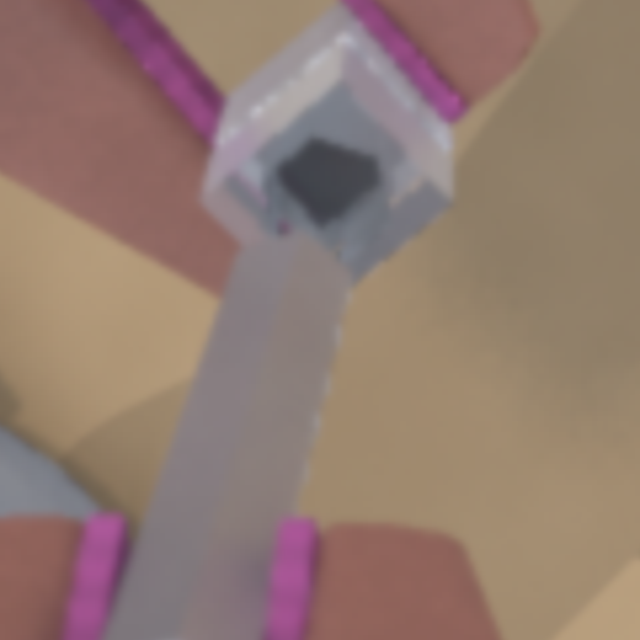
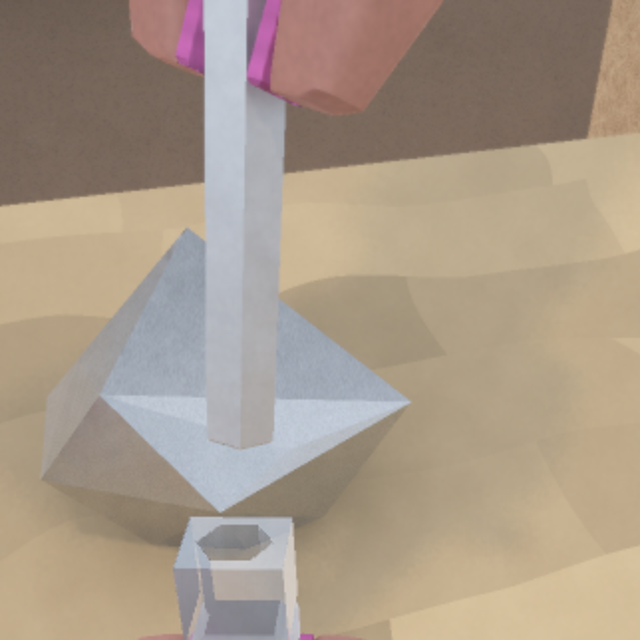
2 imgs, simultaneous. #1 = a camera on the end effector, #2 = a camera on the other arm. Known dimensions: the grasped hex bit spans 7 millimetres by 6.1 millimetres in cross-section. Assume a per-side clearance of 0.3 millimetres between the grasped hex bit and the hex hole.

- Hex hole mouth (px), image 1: (326, 201)
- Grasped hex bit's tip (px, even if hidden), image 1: (291, 286)
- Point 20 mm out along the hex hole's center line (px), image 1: (311, 321)
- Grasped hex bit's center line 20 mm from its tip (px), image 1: (240, 459)
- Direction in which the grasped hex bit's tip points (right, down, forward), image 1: [0.02, -0.43, 0.90]
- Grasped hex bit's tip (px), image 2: (239, 434)
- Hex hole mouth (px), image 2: (234, 542)
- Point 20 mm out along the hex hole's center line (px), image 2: (213, 353)
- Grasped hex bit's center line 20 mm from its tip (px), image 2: (243, 215)
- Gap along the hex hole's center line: 12.1 mm
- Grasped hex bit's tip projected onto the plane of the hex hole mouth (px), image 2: (250, 543)
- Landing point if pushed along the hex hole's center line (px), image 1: (302, 217)

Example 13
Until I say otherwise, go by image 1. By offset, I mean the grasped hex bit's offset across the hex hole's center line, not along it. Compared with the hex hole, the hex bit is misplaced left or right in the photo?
Left

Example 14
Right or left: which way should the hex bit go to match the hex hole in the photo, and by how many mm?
Right, 1.2 mm

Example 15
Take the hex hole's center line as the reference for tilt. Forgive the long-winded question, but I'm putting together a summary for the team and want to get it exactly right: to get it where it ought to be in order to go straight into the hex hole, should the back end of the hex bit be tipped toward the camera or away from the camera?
Toward

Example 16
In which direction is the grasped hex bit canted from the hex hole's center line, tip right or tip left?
Right

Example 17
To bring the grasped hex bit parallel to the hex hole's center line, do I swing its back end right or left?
Right

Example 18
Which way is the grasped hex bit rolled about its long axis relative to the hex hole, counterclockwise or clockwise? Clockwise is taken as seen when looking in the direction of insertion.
Clockwise

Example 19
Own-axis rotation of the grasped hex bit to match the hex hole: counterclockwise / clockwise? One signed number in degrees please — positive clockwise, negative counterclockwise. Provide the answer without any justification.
-22

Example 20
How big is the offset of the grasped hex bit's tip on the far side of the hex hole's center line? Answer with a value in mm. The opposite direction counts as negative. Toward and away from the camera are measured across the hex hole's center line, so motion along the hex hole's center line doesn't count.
1.1

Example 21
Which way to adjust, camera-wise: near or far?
Near.

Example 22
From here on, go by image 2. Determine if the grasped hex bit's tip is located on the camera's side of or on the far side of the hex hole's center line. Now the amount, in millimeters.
0.5 mm to the camera's side

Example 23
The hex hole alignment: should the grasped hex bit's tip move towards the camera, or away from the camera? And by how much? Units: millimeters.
0.5 mm away
